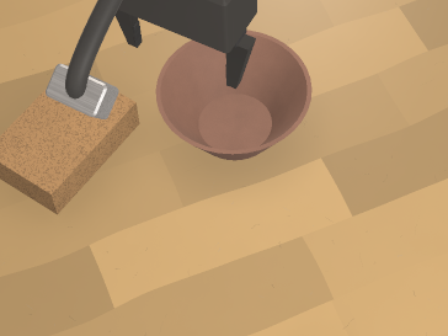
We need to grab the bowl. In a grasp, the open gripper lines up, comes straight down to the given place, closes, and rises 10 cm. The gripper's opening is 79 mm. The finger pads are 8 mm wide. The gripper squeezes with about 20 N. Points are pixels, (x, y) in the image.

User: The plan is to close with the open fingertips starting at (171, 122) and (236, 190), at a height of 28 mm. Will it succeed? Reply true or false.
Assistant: false
